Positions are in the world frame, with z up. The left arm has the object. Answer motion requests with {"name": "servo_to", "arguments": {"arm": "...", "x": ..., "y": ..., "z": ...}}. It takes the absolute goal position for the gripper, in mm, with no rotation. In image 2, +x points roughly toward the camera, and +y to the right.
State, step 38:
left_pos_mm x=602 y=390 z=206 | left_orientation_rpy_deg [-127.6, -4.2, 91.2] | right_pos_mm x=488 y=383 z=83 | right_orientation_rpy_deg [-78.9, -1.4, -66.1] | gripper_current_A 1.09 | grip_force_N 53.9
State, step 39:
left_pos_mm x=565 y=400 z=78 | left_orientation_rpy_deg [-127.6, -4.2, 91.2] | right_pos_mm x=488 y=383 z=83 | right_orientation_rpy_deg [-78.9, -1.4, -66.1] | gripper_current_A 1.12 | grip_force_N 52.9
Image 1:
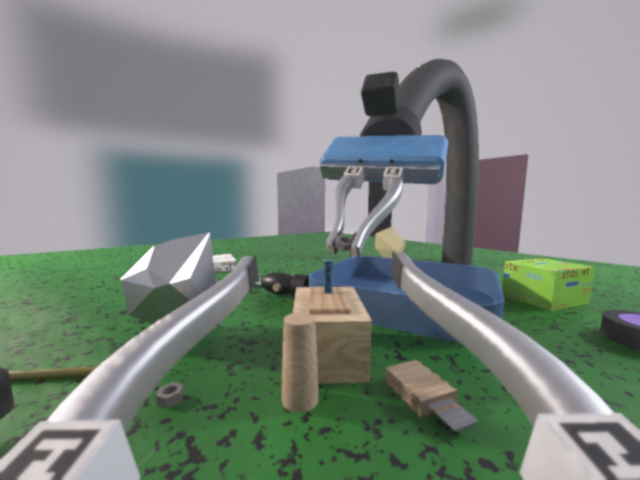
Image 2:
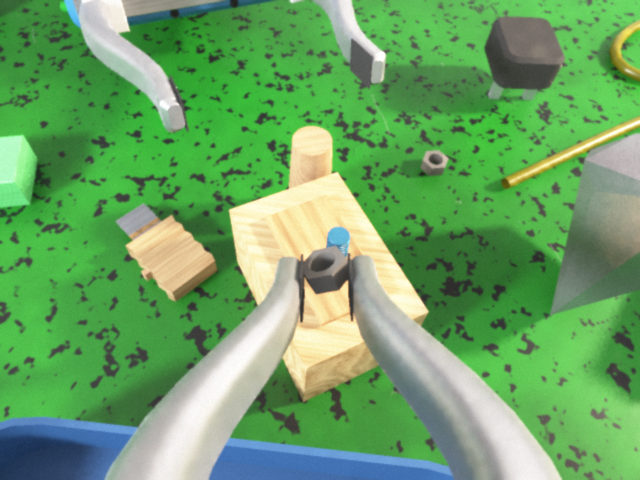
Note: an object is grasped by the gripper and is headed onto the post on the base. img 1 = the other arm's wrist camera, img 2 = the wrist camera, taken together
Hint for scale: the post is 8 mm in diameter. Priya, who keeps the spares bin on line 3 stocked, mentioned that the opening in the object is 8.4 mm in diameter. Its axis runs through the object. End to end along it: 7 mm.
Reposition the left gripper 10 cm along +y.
{"name": "servo_to", "arguments": {"arm": "left", "x": 565, "y": 500, "z": 78}}
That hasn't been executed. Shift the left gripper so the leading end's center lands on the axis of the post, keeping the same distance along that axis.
{"name": "servo_to", "arguments": {"arm": "left", "x": 544, "y": 404, "z": 78}}
